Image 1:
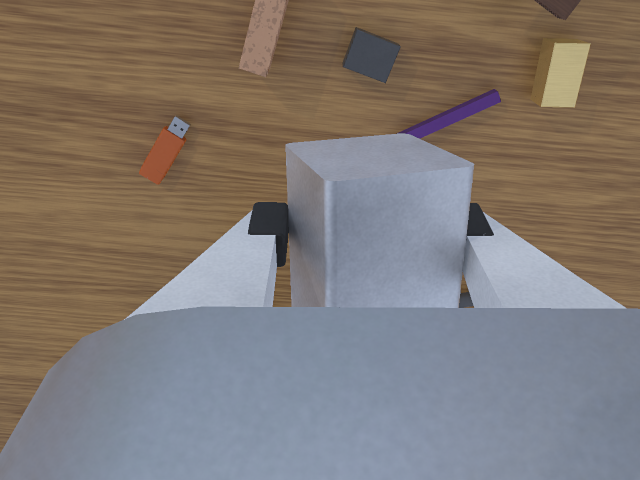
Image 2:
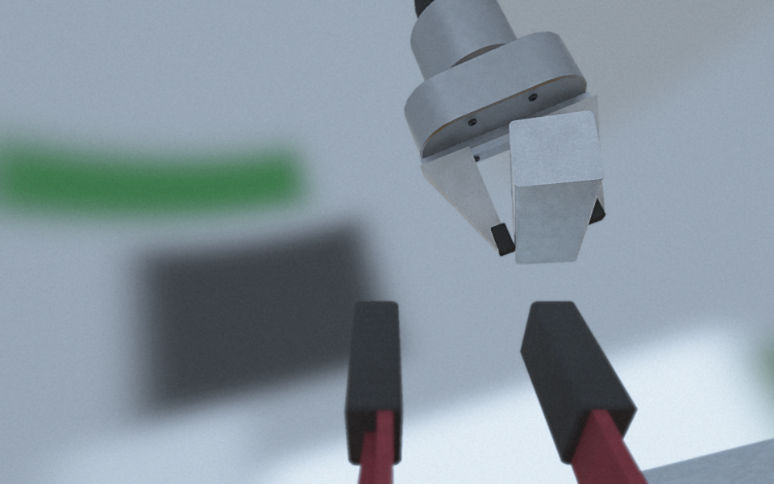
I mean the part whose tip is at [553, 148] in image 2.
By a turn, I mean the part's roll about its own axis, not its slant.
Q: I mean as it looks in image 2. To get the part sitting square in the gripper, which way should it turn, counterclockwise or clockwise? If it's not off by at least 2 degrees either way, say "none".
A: counterclockwise
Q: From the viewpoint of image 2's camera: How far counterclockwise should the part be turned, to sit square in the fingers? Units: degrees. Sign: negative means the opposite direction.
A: 18
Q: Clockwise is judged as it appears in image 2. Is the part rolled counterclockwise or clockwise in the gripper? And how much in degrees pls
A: clockwise, 18 degrees
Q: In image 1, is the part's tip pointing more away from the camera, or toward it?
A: away
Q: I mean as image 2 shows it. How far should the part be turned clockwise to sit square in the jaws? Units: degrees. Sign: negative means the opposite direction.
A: -18
